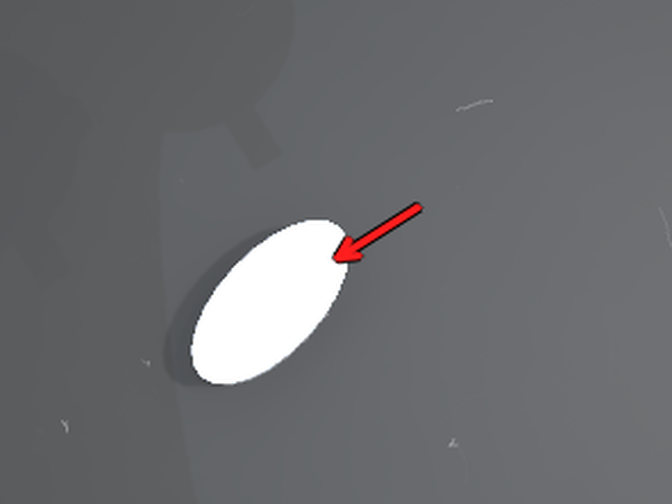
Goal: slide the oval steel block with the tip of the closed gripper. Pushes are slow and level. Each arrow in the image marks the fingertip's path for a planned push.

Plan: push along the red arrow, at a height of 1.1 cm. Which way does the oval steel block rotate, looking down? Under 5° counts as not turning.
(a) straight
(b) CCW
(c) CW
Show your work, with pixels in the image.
The push goes from (417, 207) to (338, 257).
In the image, it goes mostly left.
The center of mass is at (271, 303).
The push's line passes through the center of mass.
Pushing left, through the center of mass, slides it with almost no turn.
Answer: a
